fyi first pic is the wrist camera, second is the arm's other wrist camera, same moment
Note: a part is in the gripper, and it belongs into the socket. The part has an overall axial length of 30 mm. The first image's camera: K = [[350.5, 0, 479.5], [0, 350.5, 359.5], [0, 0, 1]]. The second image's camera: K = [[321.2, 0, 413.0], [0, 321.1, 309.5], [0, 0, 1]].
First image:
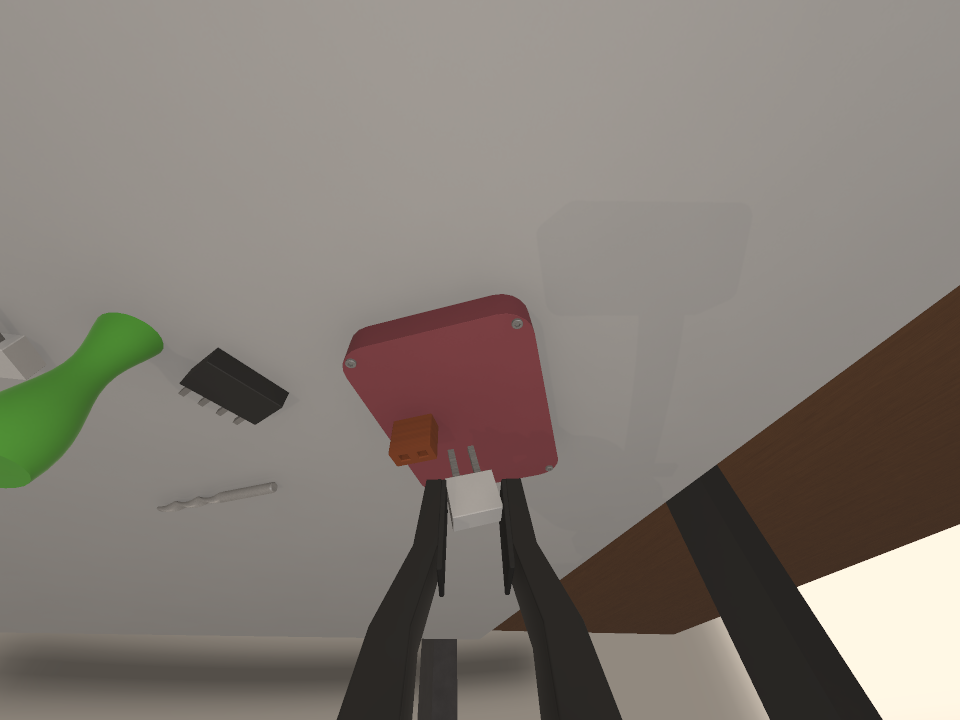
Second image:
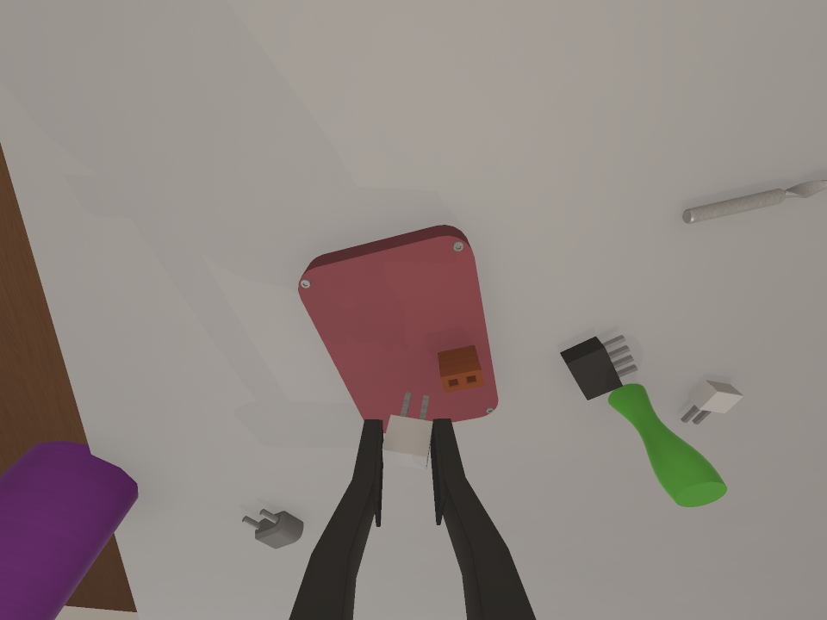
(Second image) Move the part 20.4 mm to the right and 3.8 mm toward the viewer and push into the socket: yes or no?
No. Tilt the part's tail end 10.8° to the right and 2.3° toward the viewer, pivoting on its leading end. Turn it 15.9° anticlockwise, as seen from its tail end. Then make that move, and slide it straight in.
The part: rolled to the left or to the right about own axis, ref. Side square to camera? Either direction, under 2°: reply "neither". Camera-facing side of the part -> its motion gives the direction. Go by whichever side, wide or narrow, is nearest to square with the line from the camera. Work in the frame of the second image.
left
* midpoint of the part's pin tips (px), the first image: [460, 449]
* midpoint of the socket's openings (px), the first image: [413, 456]
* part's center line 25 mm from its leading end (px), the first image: [474, 506]
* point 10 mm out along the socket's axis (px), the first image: [410, 478]
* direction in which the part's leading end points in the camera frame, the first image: [-0.24, -0.58, 0.78]
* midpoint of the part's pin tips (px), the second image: [417, 395]
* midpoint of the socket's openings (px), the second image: [462, 381]
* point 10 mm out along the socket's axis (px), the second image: [466, 399]
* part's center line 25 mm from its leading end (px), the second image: [406, 447]
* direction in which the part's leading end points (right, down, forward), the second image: [0.17, -0.58, 0.80]
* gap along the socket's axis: 2.2 mm
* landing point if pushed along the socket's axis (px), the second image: [417, 391]
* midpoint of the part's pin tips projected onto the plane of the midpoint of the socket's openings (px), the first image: [460, 445]
